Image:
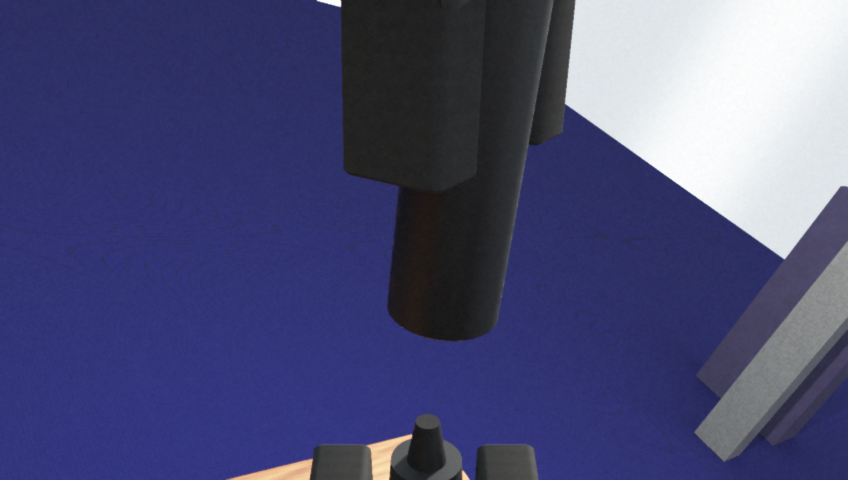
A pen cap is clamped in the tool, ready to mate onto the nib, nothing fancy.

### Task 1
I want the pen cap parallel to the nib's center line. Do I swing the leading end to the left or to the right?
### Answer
Right

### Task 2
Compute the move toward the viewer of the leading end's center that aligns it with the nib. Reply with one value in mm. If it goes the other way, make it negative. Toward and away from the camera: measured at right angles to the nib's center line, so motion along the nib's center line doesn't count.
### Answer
-1.0

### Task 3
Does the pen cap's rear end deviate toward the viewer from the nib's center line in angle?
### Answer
Yes

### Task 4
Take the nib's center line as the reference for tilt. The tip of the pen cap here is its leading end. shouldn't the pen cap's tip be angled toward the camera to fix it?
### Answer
yes

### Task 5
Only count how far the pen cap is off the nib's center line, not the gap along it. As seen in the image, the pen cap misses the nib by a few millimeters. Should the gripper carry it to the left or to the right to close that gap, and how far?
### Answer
To the left, 1.7 mm
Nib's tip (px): (427, 421)
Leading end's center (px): (442, 311)
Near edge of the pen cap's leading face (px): (441, 341)
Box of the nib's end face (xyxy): [415, 414, 439, 429]
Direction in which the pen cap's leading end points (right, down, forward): [-0.10, 0.90, 0.42]
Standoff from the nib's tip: 21.5 mm
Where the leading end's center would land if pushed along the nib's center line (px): (437, 425)
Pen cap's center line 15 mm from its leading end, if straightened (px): (446, 220)
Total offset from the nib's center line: 2.0 mm
